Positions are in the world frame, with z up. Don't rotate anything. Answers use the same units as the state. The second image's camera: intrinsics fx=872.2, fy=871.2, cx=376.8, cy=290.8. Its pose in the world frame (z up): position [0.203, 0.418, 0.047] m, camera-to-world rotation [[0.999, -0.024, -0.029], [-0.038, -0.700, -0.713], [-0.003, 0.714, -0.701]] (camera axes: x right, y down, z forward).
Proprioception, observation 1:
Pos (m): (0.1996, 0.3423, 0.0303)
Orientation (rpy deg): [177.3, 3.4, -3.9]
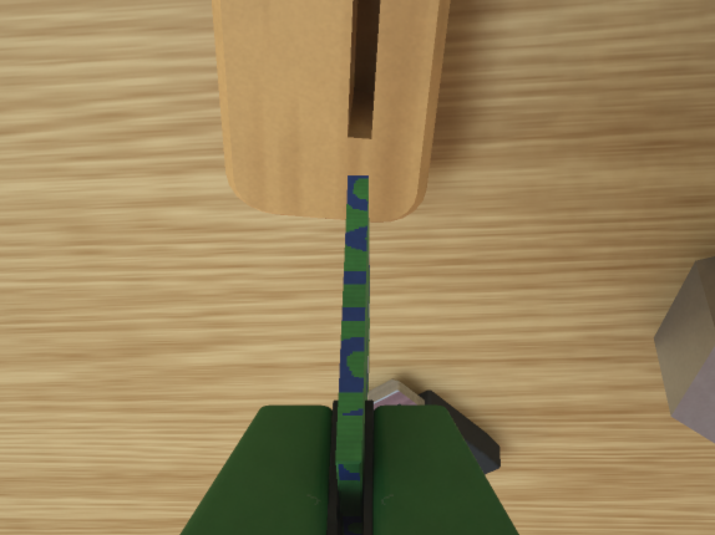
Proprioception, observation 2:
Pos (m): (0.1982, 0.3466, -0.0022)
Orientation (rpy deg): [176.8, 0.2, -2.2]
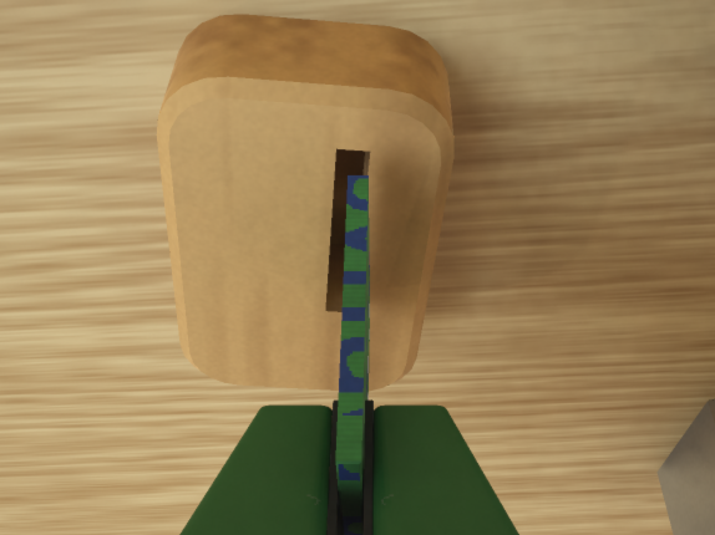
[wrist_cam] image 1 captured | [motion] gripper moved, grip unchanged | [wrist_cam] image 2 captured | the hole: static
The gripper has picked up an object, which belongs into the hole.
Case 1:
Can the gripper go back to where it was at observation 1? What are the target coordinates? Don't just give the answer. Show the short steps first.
Now at (0.1982, 0.3466, -0.0022)
Move by (0.0014, -0.0043, 0.0325)
x: 0.1982 + 0.0014 = 0.1996
y: 0.3466 - 0.0043 = 0.3423
z: -0.0022 + 0.0325 = 0.0303
So: (0.1996, 0.3423, 0.0303)
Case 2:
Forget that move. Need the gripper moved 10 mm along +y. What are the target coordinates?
(0.1982, 0.3566, -0.0022)
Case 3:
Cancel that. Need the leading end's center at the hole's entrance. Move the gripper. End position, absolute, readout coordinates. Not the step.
(0.1964, 0.3447, -0.0061)
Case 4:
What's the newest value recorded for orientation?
[176.8, 0.2, -2.2]
